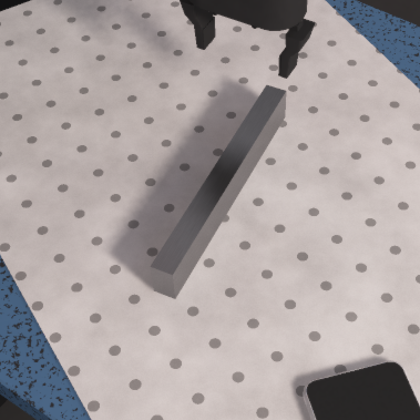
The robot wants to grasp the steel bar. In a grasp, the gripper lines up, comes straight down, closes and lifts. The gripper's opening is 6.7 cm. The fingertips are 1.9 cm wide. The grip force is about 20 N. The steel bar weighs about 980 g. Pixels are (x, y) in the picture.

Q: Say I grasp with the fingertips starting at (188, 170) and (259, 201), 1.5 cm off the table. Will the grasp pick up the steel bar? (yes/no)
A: yes
